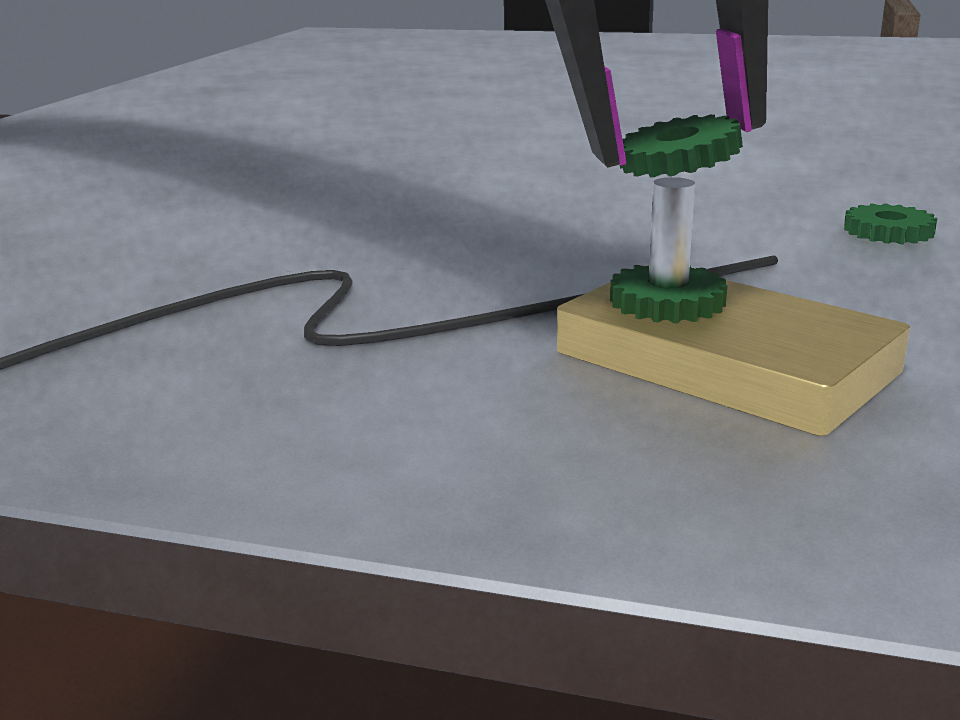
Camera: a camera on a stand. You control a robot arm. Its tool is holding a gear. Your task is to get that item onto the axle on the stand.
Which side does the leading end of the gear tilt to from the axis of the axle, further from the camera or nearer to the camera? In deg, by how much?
4 degrees further

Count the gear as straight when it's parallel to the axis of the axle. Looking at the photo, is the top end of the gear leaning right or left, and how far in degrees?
Left, 11°

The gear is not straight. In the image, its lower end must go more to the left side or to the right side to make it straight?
left

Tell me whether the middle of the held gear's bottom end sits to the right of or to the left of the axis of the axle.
Right

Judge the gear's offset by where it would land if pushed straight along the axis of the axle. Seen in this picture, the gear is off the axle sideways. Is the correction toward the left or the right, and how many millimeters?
Toward the left, 1.6 mm
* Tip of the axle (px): (674, 182)
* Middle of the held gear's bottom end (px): (680, 155)
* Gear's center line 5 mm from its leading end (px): (678, 141)
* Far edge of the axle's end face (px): (674, 177)
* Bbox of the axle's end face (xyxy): [653, 177, 694, 187]
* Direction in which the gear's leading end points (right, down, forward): [0.22, 0.88, 0.42]
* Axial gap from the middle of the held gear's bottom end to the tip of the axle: 9.3 mm
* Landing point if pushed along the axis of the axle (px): (678, 183)
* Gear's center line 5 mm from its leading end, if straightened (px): (681, 140)
